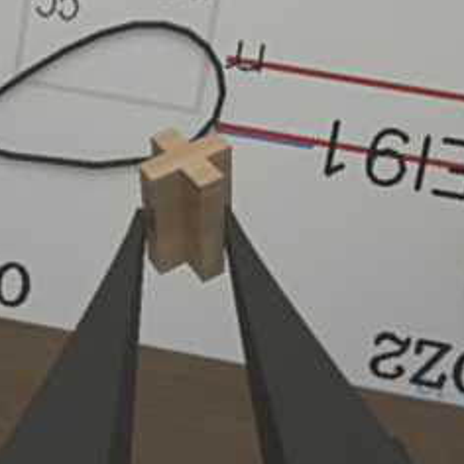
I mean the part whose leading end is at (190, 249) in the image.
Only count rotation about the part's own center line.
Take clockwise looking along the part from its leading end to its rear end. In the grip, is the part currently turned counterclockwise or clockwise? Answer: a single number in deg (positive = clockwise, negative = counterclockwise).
30
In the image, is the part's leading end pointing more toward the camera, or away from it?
Away
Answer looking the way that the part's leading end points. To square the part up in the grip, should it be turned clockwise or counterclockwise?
Clockwise
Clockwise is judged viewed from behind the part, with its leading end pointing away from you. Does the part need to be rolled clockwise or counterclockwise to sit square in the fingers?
Clockwise
